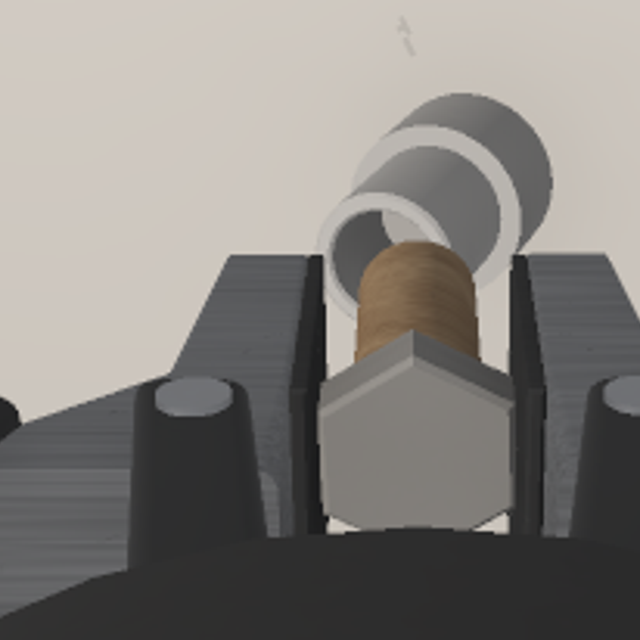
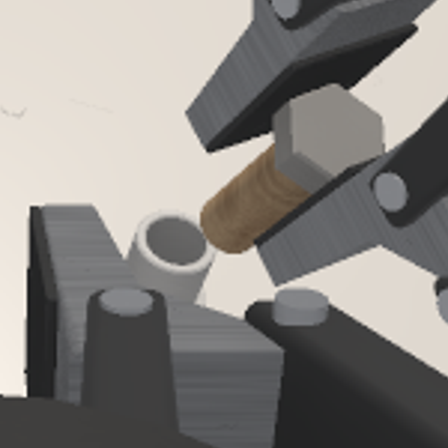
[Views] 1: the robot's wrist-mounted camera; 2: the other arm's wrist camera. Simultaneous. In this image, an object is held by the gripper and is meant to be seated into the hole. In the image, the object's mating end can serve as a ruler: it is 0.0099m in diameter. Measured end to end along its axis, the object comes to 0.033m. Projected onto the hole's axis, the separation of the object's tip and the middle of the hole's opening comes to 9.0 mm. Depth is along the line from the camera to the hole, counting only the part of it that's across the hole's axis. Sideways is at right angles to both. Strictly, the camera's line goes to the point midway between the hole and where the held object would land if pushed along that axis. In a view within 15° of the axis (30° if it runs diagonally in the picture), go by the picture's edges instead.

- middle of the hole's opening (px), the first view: (383, 265)
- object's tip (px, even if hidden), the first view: (417, 288)
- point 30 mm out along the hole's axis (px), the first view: (250, 399)
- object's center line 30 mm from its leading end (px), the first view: (417, 442)
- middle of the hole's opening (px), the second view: (176, 239)
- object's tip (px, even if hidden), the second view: (224, 228)
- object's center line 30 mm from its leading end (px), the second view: (327, 143)
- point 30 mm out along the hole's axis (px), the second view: (227, 108)
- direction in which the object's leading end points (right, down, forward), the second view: [-0.24, 0.31, 0.92]
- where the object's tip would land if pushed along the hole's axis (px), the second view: (209, 264)
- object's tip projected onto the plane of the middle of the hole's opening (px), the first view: (450, 252)

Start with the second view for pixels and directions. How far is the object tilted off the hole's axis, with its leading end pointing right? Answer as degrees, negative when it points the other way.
-16

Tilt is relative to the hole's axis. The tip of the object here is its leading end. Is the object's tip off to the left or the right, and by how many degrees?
The left, 16°

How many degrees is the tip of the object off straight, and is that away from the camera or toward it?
12°, away from the camera

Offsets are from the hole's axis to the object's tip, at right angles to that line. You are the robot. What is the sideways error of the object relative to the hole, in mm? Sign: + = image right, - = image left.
+6 mm

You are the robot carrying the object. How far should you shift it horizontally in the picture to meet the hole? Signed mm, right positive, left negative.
-6 mm

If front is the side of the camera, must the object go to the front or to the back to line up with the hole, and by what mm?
To the back, 2 mm.

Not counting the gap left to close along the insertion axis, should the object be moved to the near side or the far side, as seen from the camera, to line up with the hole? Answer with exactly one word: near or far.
far

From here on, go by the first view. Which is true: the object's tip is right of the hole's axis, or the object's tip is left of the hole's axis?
right

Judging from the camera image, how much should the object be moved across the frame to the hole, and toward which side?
6 mm toward the left
